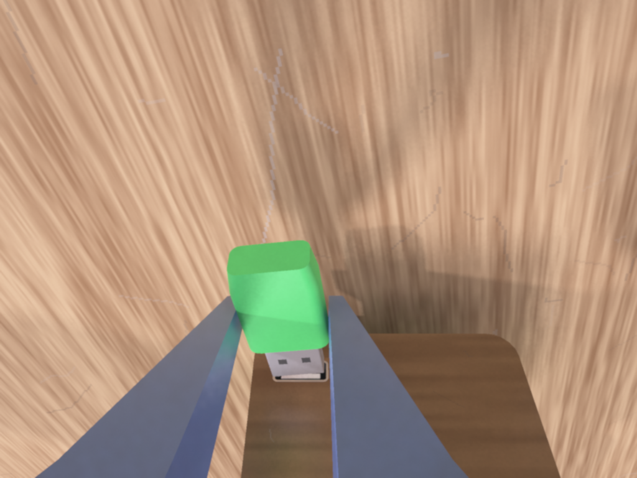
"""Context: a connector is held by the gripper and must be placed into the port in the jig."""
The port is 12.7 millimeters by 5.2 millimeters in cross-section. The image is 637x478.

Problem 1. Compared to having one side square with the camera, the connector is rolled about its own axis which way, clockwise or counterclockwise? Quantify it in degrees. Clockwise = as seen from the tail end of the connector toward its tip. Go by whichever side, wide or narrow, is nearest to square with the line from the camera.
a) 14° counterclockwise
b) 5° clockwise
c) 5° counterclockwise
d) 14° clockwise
d
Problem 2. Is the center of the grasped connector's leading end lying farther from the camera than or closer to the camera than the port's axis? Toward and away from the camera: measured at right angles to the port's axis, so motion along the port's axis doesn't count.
Closer
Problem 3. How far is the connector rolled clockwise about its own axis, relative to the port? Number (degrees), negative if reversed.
0
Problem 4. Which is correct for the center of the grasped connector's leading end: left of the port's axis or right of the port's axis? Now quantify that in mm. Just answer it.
Left, 0.5 mm
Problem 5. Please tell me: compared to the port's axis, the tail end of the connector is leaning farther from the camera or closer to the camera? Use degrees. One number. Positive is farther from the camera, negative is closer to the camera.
-1
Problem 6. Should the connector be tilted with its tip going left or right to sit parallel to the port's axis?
Left
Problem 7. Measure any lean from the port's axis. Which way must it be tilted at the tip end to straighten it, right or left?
left
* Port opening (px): (300, 371)
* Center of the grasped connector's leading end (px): (298, 366)
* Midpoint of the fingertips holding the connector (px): (286, 307)
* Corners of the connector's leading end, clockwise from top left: (273, 360), (324, 356), (324, 373), (272, 377)
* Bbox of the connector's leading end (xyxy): [272, 356, 324, 377]
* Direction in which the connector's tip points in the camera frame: [0.13, 0.73, 0.67]
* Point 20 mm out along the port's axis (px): (298, 317)
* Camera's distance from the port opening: 13.8 cm
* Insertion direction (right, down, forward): [0.00, 0.76, 0.65]
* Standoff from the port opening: 7.7 mm
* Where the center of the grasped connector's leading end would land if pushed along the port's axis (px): (299, 385)
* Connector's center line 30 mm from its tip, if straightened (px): (294, 275)
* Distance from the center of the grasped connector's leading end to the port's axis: 4.3 mm
